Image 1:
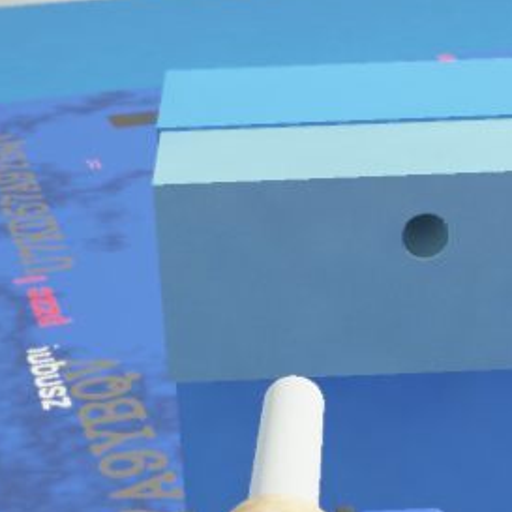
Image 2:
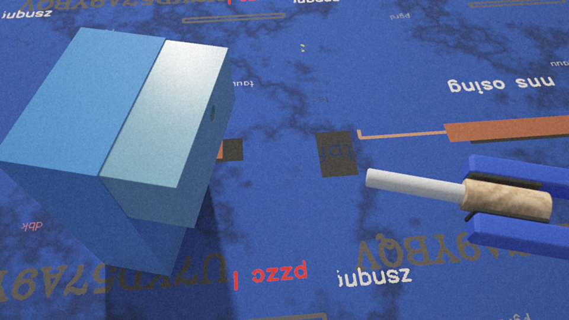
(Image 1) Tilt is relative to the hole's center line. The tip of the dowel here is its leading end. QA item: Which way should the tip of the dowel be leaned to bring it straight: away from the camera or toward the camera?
The tip should be leaned 5° toward the camera.
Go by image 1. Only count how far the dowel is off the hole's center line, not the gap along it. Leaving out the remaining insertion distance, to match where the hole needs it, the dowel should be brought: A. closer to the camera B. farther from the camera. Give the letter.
B
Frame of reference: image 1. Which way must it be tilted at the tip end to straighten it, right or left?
left
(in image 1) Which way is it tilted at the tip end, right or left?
right
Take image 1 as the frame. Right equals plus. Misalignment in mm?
-24.9 mm
